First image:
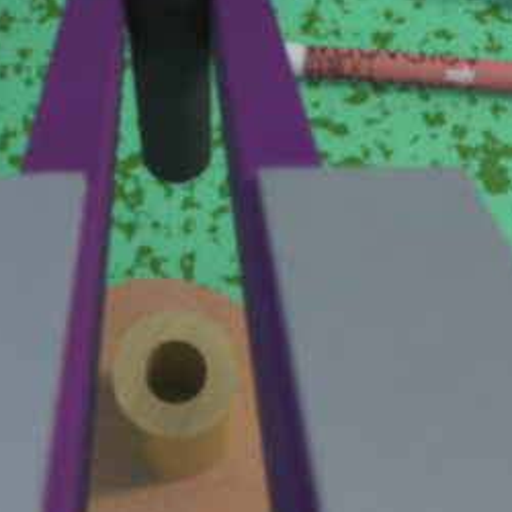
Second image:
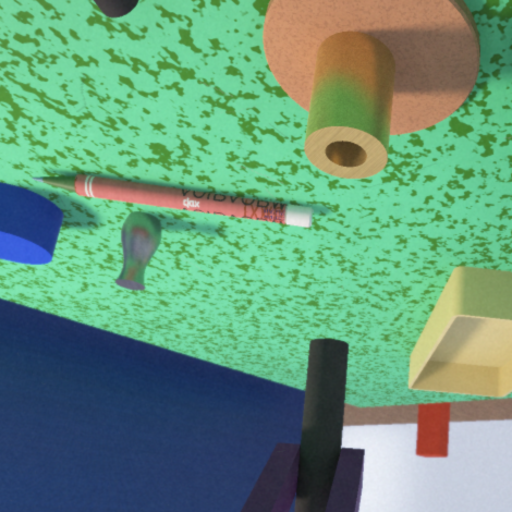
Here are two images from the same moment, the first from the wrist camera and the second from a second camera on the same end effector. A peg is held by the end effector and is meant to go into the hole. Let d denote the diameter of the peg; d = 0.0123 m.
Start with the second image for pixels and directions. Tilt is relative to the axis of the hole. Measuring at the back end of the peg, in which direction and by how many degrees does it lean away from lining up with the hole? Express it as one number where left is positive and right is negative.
-2°
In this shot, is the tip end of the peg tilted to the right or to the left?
It's tilted to the left.
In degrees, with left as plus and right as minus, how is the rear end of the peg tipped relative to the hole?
-2°
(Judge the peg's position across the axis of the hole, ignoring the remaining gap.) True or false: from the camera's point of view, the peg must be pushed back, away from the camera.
False
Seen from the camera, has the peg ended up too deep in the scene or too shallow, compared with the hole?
Too deep
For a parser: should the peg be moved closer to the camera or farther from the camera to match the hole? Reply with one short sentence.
It should be moved closer to the camera.
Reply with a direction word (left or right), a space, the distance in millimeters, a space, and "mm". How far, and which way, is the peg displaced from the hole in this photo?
right 1.4 mm
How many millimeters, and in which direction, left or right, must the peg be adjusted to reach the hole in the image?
1.4 mm, left
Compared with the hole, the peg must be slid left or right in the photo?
Left
